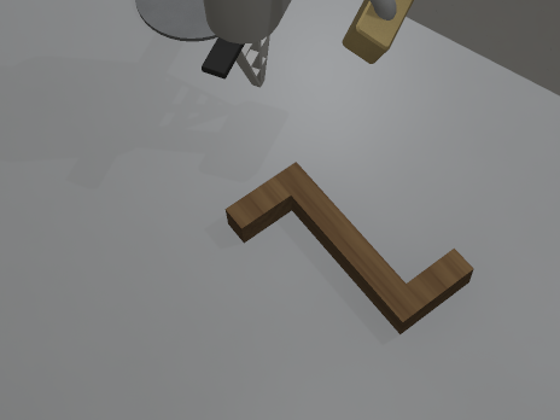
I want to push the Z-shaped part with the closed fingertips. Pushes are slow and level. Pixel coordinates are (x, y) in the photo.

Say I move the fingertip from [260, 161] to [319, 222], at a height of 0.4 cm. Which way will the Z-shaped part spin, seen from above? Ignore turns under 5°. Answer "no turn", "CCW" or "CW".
no turn
